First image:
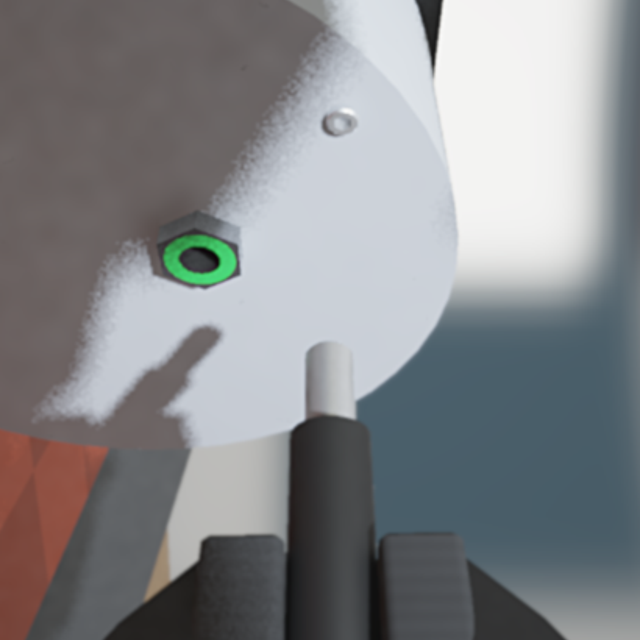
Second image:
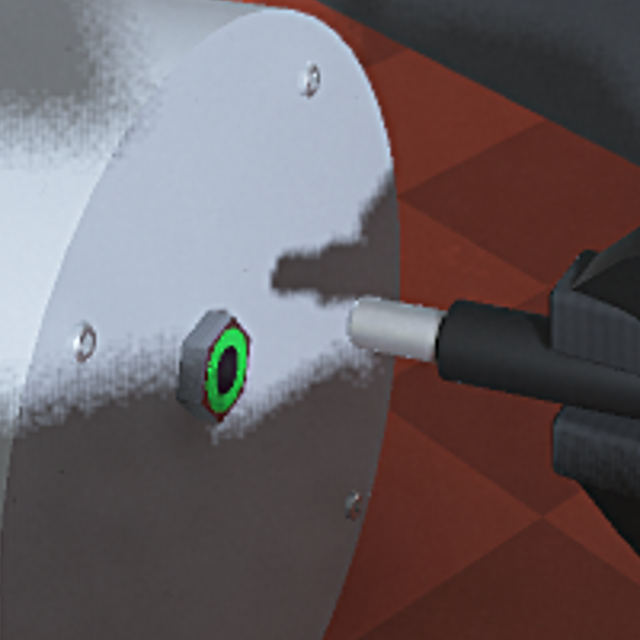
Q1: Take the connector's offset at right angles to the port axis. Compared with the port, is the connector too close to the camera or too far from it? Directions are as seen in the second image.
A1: Too close
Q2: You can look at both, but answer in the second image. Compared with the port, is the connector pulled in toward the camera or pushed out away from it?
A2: Pulled in
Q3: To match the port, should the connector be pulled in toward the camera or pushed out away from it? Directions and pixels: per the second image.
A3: Pushed out
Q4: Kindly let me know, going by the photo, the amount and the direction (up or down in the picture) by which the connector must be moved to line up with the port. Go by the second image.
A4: Down, 8.3 mm
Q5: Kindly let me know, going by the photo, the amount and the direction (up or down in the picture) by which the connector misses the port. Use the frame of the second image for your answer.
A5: Up, 8.3 mm
